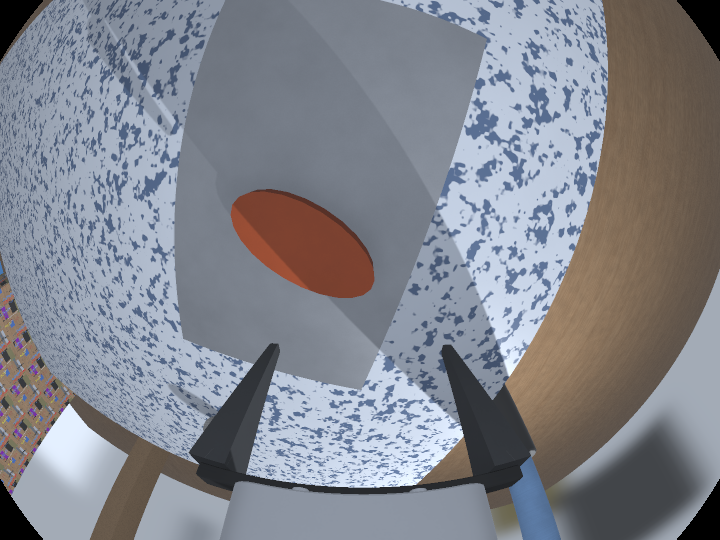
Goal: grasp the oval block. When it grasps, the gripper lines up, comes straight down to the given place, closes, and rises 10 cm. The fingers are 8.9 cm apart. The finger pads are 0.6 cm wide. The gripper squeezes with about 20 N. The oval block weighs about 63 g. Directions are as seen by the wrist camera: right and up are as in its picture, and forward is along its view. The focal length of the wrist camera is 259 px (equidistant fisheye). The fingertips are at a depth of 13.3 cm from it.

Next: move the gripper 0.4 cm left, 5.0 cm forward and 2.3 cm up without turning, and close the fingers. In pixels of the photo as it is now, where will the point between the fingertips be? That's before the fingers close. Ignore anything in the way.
[354, 297]

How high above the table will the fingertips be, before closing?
2.0 cm

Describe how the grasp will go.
The fingers miss it, and close on air.
